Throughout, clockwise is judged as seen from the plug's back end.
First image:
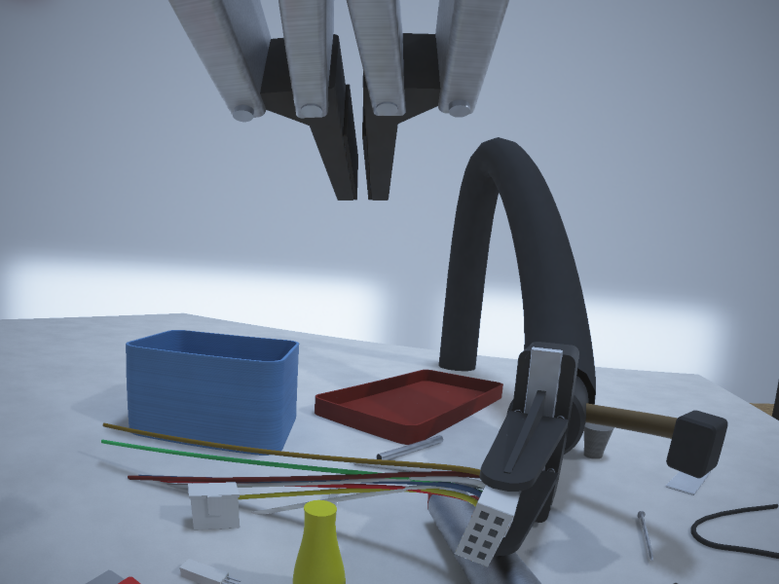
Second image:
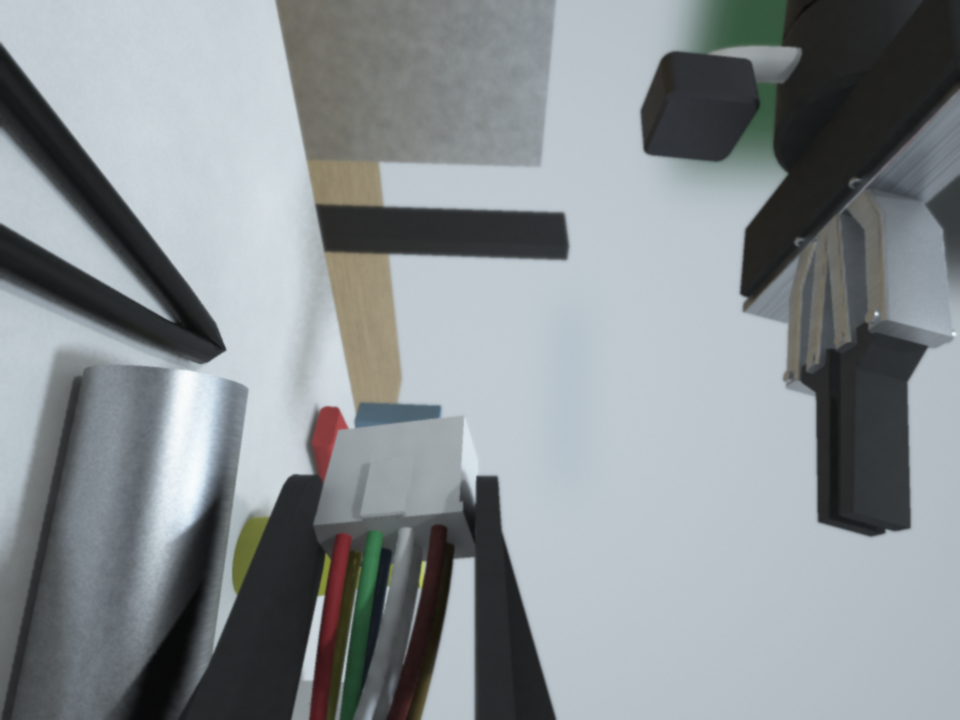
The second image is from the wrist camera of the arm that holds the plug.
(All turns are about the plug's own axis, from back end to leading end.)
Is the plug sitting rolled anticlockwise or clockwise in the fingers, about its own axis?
Anticlockwise
